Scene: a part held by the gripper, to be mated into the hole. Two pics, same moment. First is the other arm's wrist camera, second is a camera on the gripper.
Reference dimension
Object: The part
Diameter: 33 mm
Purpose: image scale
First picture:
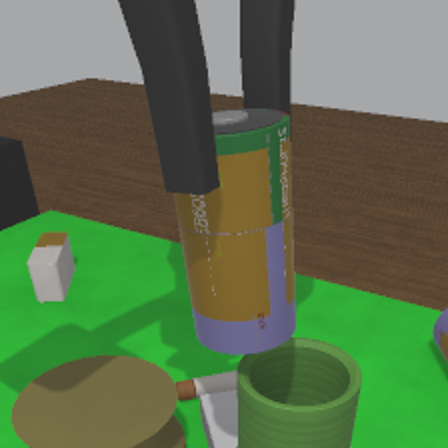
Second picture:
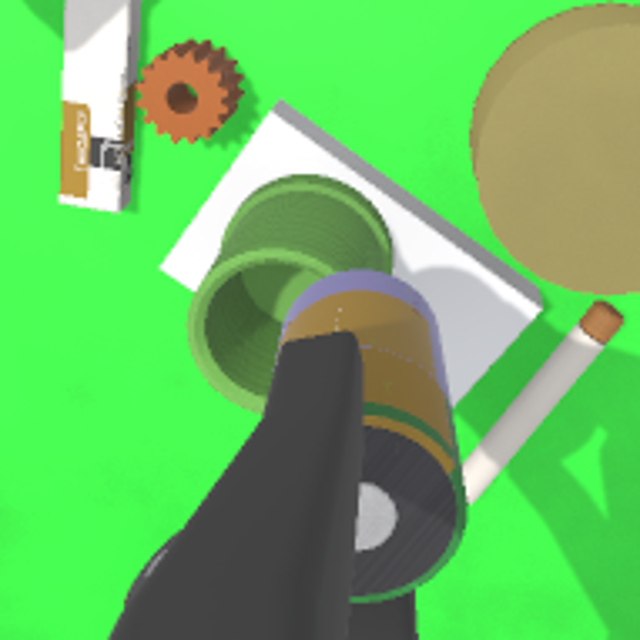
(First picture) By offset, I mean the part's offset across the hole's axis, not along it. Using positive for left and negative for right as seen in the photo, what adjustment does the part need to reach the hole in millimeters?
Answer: -18 mm

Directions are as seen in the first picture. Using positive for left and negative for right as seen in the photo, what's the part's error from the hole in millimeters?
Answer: +18 mm

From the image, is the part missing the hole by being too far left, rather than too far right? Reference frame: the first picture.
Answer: Yes

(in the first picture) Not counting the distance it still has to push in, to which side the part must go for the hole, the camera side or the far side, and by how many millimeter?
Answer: To the camera side, 8 mm.

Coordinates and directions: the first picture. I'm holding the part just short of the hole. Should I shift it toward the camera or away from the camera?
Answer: I should shift it toward the camera.

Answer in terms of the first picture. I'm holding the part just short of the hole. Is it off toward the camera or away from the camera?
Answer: It's off away from the camera.

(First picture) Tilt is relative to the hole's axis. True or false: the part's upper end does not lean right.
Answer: true
